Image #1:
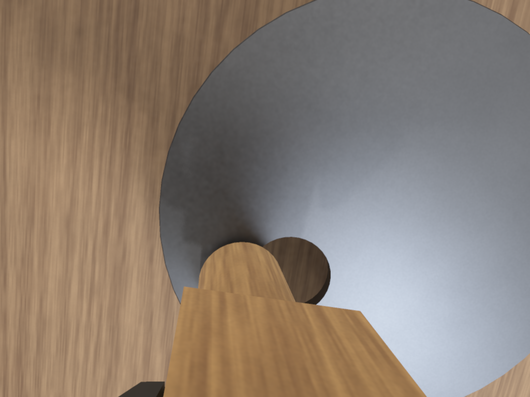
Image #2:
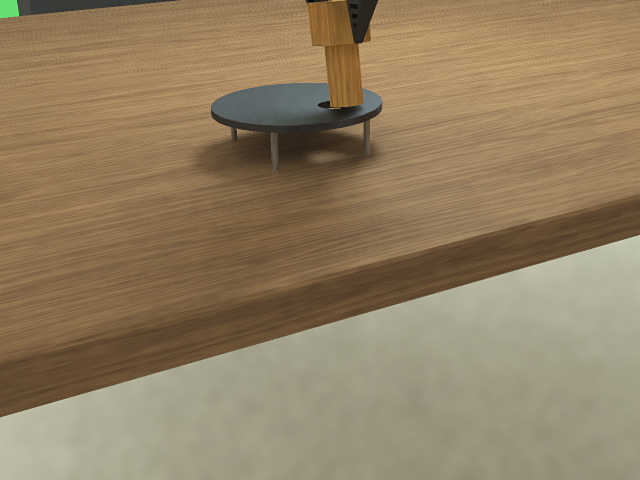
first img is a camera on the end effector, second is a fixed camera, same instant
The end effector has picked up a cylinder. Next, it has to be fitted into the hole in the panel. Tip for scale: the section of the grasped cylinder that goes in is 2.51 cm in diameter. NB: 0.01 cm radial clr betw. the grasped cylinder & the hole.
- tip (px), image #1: (240, 282)
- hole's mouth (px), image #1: (289, 276)
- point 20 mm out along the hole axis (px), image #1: (294, 306)
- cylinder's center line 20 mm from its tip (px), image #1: (246, 314)
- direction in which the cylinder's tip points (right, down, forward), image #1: [-0.13, -0.19, 0.97]
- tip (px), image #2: (346, 104)
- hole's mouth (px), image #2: (334, 104)
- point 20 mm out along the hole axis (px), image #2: (333, 78)
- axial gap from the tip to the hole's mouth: 2.8 mm
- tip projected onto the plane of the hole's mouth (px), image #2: (346, 107)
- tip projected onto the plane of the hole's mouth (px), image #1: (241, 278)

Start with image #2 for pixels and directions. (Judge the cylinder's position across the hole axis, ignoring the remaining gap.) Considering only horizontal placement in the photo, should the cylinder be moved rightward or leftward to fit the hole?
It should be moved leftward.

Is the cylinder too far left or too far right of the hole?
right

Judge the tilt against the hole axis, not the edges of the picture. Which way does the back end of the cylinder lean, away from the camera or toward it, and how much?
Away from the camera, 6 degrees.

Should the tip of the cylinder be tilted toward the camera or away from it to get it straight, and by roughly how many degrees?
Away from the camera, 6°

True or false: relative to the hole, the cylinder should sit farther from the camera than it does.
True

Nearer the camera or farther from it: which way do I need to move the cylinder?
Farther from it.

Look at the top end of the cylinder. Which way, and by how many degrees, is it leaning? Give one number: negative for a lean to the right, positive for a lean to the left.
+4°
